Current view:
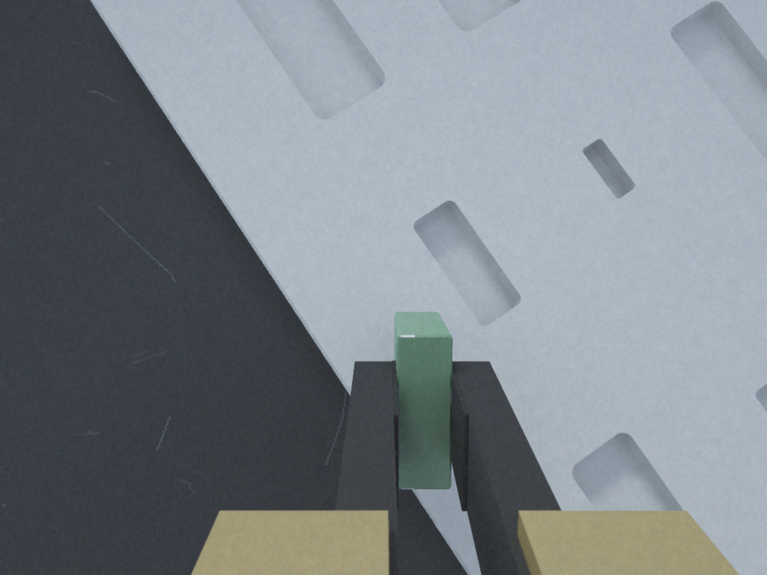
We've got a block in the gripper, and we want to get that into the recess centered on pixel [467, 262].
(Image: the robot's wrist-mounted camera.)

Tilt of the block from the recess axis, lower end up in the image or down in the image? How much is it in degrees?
up, 15.0°
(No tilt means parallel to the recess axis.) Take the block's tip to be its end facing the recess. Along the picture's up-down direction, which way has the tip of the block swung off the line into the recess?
Upward
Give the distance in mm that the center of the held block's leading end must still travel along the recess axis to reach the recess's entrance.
Unclear when looking along the axis: about 0 to 17 mm. A look from the side would help.
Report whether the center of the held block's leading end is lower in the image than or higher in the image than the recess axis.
lower
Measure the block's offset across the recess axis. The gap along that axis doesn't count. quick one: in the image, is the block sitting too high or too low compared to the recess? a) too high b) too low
b
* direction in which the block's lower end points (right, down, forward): [0.00, -0.10, 1.00]
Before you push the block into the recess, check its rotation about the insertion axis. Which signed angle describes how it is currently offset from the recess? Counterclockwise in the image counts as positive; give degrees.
-33.6°
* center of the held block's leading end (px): (416, 375)
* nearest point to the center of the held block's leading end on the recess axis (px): (473, 253)
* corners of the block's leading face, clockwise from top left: (394, 311), (439, 311), (438, 437), (394, 437)
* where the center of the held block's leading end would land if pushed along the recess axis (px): (413, 377)
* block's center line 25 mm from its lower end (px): (422, 405)
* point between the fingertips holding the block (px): (421, 400)
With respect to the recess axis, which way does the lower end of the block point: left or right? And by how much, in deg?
right, 2.2°
